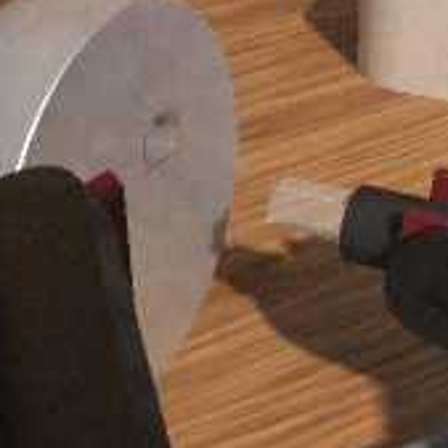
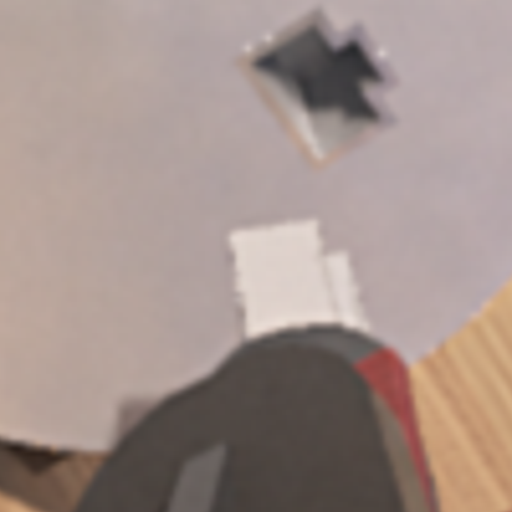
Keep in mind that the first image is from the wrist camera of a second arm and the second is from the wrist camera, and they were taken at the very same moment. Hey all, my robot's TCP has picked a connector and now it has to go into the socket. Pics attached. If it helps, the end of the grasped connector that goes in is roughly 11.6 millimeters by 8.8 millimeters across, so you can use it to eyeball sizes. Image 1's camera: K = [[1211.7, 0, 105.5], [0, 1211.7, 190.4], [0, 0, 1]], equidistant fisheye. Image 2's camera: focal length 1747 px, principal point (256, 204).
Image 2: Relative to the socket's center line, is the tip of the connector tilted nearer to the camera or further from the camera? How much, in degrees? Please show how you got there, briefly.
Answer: Tip at (279, 286)
10 mm back along its center line: (295, 359)
If it were straight, that would be at (295, 359)
The difference has a component of 0.0 px further from the camera
At about 10.99 px/mm, that's 0.0 / 10.99 = 0.0 mm
Its tail end leans asin(0.0 / 10) = 0° that way
So: 0°

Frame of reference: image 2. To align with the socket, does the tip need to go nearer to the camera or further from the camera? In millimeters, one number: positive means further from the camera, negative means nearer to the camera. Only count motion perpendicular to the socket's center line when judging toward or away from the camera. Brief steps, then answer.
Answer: Image 2: tip at (279, 286), socket at (317, 91)
Image 1: tip at (280, 204), socket at (161, 142)
Let g be the gap along the axis, d the offset away from image 2's camera, and s the offset to the right in image 2
s ≈ -7.2 mm
In image 2 it looks 13.9 mm out along the axis: 0.46 g + 0.89 d + 0.04 s = 13.9
In image 1 it looks 24.4 mm out along the axis: 0.88 g + 0.46 d - 0.09 s = 24.4
Solving: g = 25.6 mm, d = 2.7 mm
So: -2.7

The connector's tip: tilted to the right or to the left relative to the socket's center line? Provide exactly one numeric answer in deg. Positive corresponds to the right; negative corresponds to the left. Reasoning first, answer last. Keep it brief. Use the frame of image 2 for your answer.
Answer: Tip at (279, 286)
10 mm back along its center line: (295, 359)
If it were straight, that would be at (295, 359)
The difference has a component of 0.0 px to the right
At about 13.47 px/mm, that's 0.0 / 13.47 = 0.0 mm
Its tail end leans asin(0.0 / 10) = 0° that way
So: 0

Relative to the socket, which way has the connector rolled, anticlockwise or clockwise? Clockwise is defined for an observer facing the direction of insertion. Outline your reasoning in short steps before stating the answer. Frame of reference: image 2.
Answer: Across its tip, its midline runs from (224, 294) to (334, 279)
Matched to the socket, that would run from (233, 314) to (326, 258)
So it's rolled about 27° clockwise
So: Clockwise
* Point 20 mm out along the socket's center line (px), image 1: (253, 162)
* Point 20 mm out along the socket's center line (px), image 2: (350, 200)
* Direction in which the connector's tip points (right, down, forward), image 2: [-0.10, -0.50, 0.86]
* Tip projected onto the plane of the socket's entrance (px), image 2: (247, 137)
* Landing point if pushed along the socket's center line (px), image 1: (164, 176)
